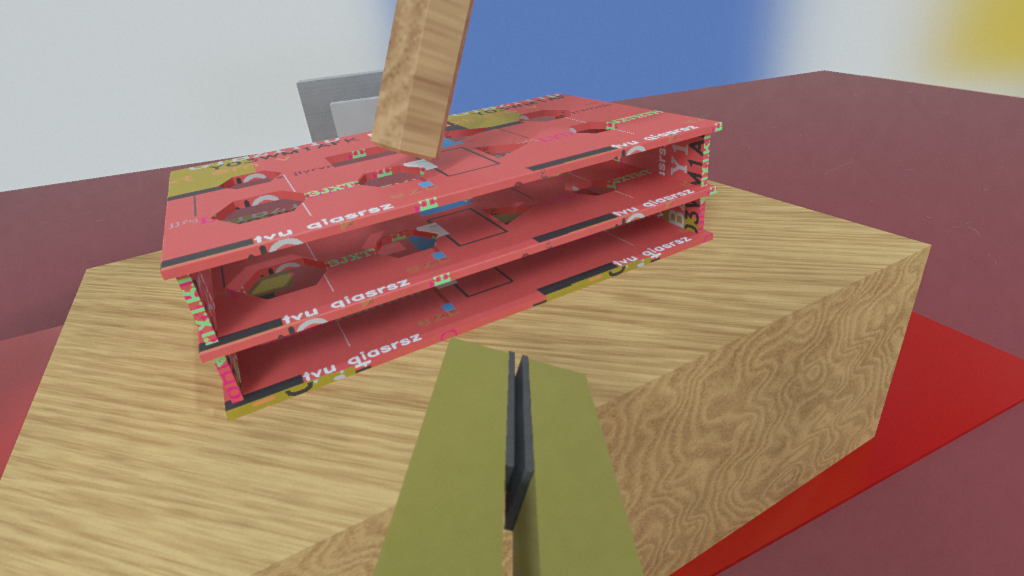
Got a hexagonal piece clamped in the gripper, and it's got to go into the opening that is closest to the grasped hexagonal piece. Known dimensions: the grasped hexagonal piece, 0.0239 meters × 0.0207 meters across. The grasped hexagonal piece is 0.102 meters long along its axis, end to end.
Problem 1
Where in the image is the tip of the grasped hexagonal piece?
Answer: (405, 152)
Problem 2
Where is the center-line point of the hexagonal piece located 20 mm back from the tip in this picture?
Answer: (418, 89)
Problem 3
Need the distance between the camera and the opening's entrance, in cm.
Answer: 18.9 cm
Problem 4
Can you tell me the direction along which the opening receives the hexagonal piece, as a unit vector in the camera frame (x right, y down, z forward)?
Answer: [0.10, 0.87, 0.48]
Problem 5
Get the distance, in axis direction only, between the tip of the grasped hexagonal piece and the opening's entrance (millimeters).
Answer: 7.4
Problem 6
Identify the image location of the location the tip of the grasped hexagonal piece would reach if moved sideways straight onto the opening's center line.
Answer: (387, 153)
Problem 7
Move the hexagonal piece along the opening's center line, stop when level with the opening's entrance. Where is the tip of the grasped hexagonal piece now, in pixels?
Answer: (409, 174)
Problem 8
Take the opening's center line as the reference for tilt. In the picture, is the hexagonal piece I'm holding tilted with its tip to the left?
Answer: Yes
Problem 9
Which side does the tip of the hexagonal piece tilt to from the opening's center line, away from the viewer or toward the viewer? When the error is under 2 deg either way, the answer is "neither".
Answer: Toward
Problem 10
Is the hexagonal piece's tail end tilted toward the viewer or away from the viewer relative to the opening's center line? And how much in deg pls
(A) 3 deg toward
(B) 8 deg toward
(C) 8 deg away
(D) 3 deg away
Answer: C
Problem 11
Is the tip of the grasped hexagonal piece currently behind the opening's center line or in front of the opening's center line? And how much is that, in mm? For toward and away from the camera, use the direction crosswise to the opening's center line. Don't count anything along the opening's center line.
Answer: 2.5 mm in front
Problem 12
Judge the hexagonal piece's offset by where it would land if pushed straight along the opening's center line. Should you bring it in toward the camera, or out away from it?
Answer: Out away from it
